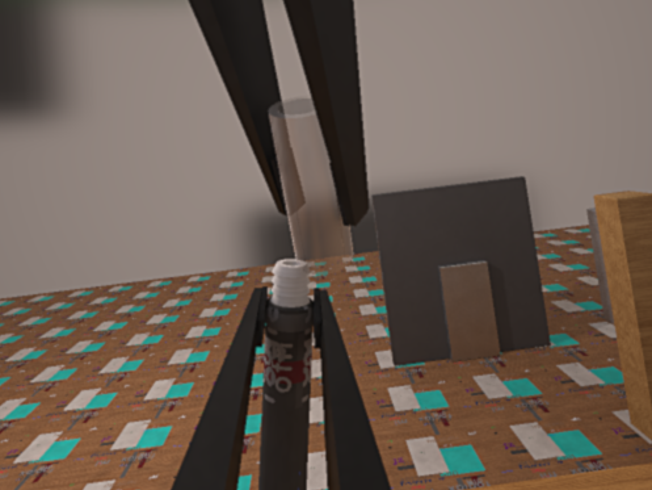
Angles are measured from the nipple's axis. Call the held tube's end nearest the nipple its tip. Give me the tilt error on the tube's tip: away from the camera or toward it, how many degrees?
Away from the camera, 24°

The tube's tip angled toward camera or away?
away

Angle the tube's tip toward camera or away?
toward

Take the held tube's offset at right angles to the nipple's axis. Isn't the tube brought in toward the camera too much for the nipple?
Yes

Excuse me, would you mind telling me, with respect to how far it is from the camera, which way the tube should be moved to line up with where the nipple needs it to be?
Farther from the camera

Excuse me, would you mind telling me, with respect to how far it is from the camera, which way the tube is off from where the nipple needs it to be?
Too near the camera

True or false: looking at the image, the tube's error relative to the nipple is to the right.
True

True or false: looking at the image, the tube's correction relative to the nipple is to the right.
False

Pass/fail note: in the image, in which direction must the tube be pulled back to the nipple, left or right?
Left

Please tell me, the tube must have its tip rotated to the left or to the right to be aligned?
To the left.
